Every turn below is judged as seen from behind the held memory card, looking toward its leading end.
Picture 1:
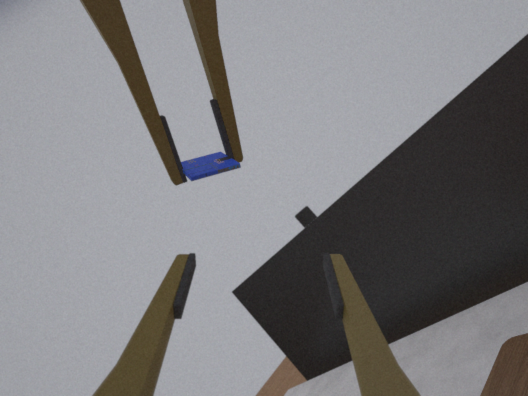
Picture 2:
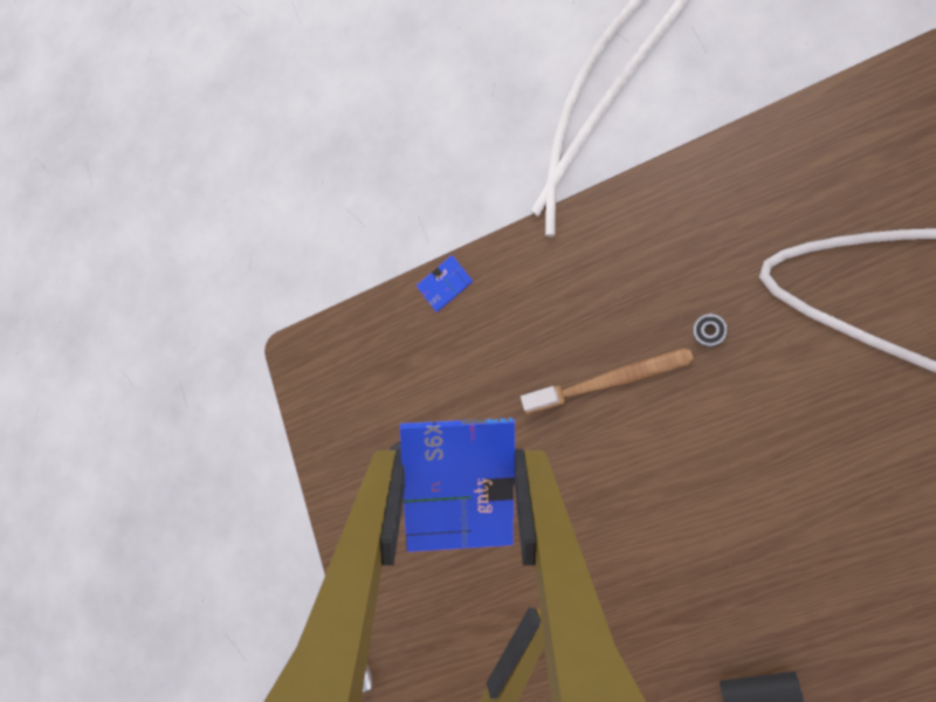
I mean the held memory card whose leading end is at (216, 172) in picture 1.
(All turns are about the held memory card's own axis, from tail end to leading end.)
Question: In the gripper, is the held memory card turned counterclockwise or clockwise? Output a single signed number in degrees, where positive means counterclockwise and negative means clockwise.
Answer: +5
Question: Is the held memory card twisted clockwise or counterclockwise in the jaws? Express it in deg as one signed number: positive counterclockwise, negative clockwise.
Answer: +5
